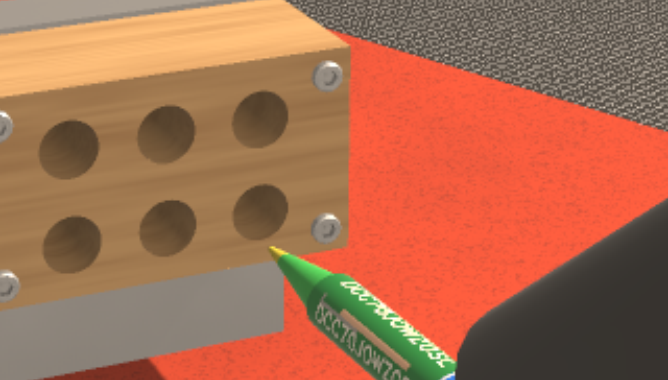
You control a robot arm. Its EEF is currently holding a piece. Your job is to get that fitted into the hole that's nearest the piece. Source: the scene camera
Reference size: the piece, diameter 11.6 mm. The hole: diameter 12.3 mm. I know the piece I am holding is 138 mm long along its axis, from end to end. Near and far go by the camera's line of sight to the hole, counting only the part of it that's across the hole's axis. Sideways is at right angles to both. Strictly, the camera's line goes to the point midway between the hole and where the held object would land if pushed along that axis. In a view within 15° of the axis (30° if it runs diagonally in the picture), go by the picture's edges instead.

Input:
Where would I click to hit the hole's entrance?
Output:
(260, 212)

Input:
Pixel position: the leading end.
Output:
(270, 248)

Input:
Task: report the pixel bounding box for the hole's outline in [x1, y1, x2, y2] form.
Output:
[232, 184, 287, 240]

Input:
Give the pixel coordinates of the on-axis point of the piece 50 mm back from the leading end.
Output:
(397, 356)

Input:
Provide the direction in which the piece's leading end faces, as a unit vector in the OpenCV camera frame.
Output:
[-0.40, -0.27, 0.87]

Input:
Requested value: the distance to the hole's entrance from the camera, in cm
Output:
40.3 cm

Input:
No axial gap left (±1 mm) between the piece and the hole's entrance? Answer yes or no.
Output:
No

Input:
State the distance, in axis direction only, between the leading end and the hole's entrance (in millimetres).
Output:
5.3 mm

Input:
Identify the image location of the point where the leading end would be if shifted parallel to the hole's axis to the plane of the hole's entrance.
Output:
(259, 238)

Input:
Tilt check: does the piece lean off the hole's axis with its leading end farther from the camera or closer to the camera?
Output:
Closer

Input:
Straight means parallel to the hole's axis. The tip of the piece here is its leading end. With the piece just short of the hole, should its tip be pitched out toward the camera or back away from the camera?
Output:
Back away from the camera

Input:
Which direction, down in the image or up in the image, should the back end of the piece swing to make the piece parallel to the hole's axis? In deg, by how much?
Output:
Down, 3 deg

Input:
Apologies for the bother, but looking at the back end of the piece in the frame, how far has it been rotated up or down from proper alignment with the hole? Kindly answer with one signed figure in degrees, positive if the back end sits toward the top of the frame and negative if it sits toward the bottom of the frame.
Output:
+3°

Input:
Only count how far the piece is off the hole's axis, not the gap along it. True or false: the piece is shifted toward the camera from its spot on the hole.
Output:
False

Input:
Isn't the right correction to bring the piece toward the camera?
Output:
Yes
